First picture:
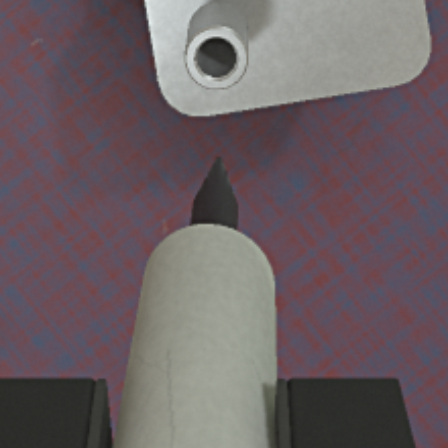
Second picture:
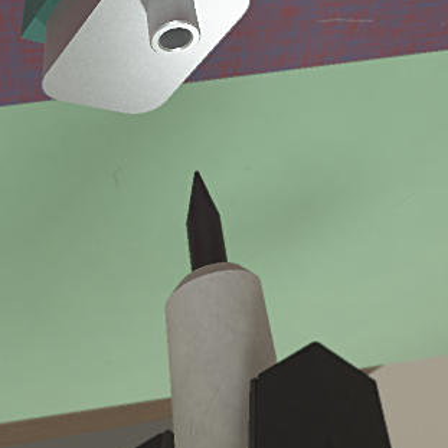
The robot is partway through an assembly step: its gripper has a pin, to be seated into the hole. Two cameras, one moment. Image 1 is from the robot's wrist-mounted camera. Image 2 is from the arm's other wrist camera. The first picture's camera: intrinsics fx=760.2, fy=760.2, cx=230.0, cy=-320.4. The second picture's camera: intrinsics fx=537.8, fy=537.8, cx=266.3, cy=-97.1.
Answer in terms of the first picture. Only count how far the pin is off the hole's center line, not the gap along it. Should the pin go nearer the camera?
No

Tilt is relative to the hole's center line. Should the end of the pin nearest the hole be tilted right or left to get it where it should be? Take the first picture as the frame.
left

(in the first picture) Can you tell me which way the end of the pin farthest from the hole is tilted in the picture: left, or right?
Left

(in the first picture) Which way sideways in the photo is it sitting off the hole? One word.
right

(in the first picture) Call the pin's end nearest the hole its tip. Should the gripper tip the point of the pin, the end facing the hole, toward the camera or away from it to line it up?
Away from it
